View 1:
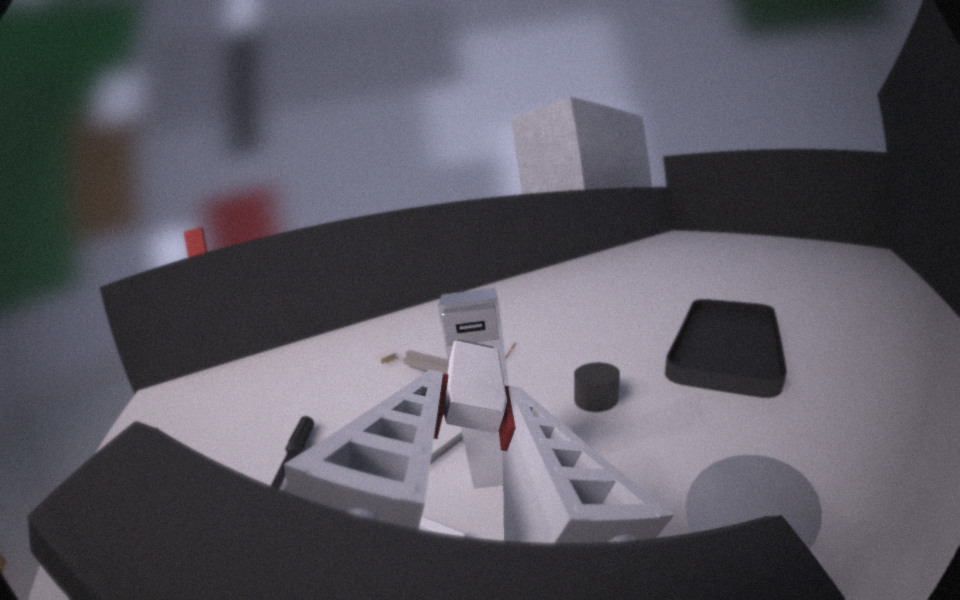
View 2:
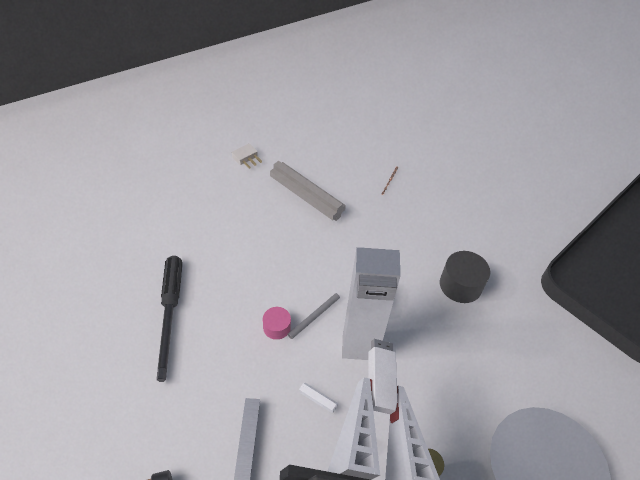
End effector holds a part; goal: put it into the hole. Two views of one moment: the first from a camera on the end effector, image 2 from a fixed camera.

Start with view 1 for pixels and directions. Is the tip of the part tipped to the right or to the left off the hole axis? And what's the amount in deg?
0.0°
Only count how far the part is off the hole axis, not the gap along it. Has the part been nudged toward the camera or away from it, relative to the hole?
Toward it
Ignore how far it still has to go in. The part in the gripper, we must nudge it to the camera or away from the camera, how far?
Away from the camera, 7.3 mm.
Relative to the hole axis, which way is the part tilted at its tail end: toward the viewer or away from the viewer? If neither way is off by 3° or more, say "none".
none
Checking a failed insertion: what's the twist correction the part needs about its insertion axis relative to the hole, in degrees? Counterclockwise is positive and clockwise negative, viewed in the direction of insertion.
21.0°
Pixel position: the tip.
[473, 347]
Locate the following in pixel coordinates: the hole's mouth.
[470, 327]
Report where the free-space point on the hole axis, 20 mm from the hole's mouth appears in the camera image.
[470, 342]
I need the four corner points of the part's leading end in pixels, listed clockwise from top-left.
[456, 338], [493, 346], [490, 356], [454, 348]
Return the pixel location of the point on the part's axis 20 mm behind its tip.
[474, 371]
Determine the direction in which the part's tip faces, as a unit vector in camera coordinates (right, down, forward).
[0.00, -0.25, 0.97]
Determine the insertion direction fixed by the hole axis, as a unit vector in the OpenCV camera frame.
[0.00, -0.25, 0.97]
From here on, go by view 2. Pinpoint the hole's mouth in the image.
[376, 293]
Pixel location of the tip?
[382, 342]
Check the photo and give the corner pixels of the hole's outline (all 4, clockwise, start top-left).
[366, 290], [387, 292], [386, 295], [365, 294]
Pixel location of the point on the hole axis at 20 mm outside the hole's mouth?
[376, 317]
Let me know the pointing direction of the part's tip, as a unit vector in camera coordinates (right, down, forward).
[0.05, -0.79, 0.62]
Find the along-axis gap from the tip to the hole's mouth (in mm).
43.3
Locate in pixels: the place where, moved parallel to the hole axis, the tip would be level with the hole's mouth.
[381, 288]
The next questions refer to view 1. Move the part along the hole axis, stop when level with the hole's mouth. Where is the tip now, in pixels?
[473, 313]
